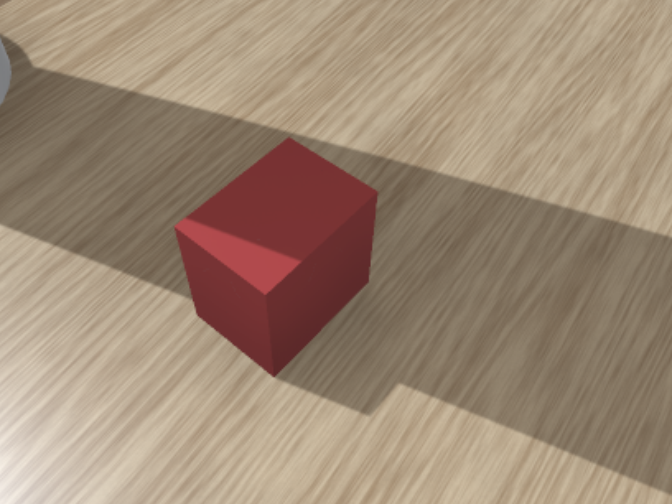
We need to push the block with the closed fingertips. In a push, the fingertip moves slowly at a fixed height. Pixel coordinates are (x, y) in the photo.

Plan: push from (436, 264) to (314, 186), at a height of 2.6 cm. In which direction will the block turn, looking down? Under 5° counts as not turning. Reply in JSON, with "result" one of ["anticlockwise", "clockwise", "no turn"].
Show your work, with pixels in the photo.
In the photo, it goes mostly left.
The center of mass is at (281, 257). Projected to the push's height, it's at (280, 240).
The push's line passes above the center of mass.
Pushing left, above the center of mass, turns it counterclockwise.
Answer: {"result": "anticlockwise"}
